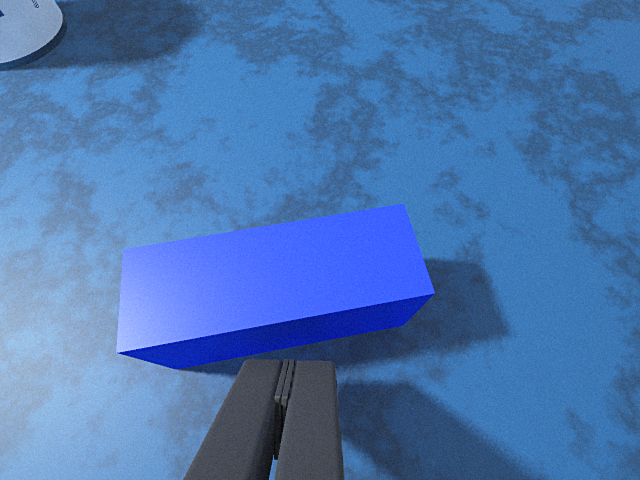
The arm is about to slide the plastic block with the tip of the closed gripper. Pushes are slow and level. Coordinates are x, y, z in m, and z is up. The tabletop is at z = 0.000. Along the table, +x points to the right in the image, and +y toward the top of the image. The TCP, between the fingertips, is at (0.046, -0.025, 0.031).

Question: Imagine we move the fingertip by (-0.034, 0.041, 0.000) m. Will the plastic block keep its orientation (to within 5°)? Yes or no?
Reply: No
